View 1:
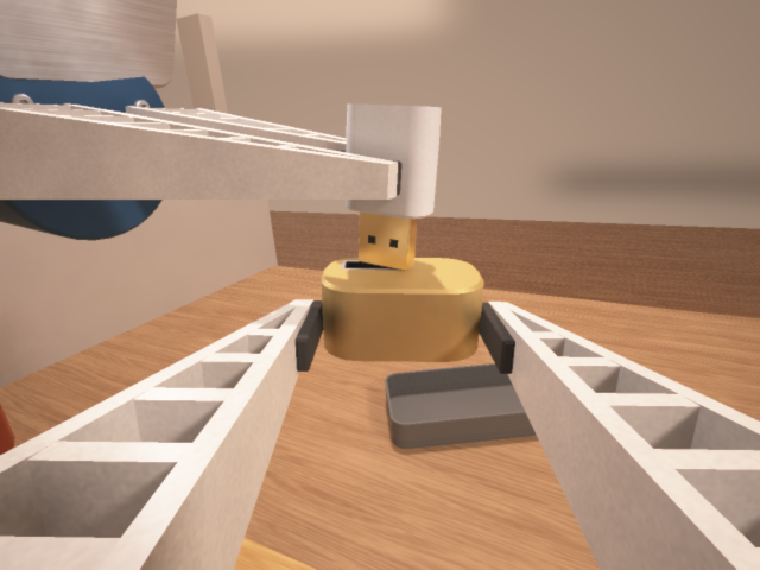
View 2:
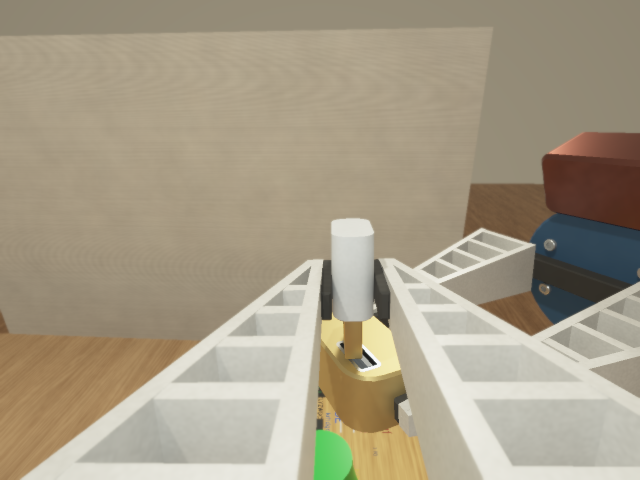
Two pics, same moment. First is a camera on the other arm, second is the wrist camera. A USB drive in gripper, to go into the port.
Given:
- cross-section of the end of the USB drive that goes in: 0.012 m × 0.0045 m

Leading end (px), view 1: (386, 263)
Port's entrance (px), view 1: (372, 265)
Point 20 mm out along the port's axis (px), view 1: (372, 174)
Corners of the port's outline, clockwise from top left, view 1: (346, 261), (399, 262), (400, 268), (344, 268)
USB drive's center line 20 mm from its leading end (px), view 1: (390, 172)
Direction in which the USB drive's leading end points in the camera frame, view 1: [-0.04, 0.93, 0.36]
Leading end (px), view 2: (352, 346)
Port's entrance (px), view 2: (357, 353)
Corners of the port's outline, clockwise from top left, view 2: (338, 343), (354, 339), (378, 364), (361, 369)
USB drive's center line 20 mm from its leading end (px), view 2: (351, 276)
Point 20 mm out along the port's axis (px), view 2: (358, 283)
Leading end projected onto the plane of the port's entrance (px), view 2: (352, 347)
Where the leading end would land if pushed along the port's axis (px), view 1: (386, 265)

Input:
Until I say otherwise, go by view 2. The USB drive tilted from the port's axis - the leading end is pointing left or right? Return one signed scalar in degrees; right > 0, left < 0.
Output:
1

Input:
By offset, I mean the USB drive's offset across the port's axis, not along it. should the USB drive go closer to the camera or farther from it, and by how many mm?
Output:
closer to the camera, 3 mm

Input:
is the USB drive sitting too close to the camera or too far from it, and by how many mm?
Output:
too far from the camera, 3 mm

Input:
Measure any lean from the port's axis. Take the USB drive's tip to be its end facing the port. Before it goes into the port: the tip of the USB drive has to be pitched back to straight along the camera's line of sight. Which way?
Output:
Away from the lens

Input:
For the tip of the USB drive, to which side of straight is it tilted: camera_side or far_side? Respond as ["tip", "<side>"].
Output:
["tip", "camera_side"]

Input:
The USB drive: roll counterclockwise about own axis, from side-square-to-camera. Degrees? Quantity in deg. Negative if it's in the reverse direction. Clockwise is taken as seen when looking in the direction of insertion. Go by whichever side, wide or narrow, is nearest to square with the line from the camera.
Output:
3

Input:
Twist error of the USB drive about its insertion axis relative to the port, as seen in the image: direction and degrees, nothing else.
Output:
clockwise 25°

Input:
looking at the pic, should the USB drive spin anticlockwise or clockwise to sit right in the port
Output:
anticlockwise
